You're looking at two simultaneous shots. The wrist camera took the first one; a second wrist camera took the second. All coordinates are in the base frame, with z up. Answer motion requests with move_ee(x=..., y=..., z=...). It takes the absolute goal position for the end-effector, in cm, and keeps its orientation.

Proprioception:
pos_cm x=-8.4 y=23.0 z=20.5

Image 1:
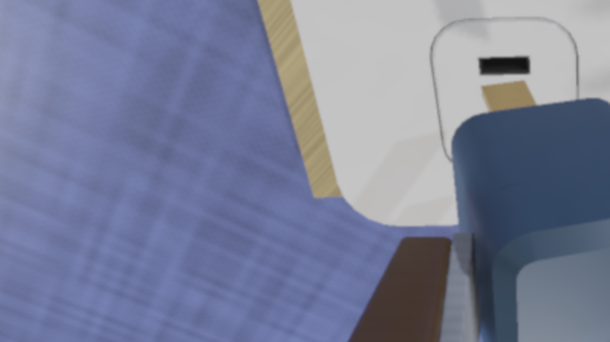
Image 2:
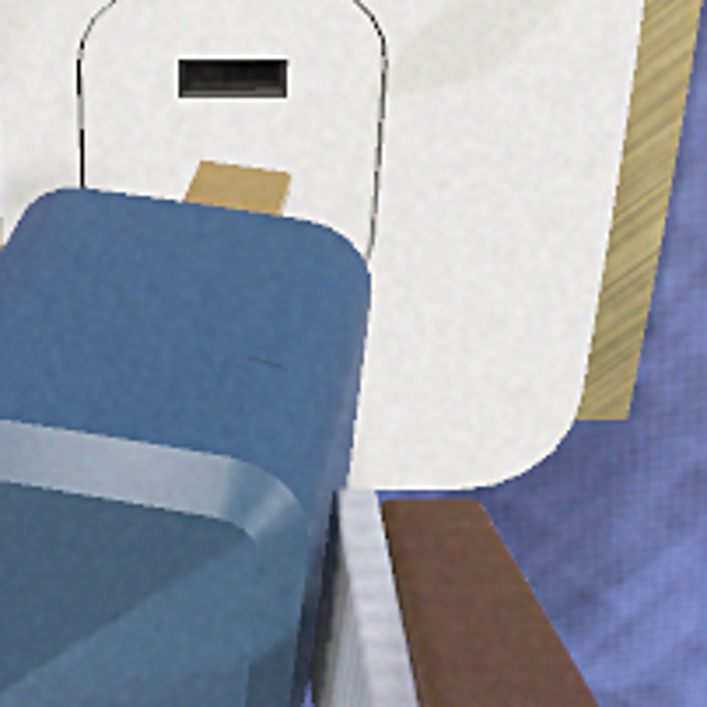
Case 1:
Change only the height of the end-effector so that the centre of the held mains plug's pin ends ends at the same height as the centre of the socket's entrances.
move_ee(x=-8.4, y=23.0, z=19.5)
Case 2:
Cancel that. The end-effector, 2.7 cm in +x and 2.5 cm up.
move_ee(x=-5.7, y=23.0, z=23.0)
